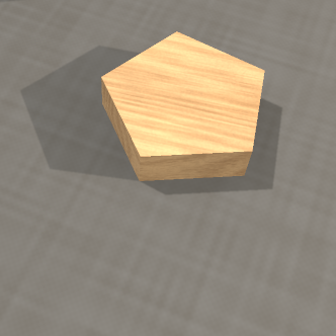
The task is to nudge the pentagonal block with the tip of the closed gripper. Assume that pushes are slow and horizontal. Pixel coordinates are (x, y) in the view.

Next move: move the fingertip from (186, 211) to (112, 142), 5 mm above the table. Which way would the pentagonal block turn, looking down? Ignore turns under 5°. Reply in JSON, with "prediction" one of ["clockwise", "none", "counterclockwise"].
{"prediction": "clockwise"}
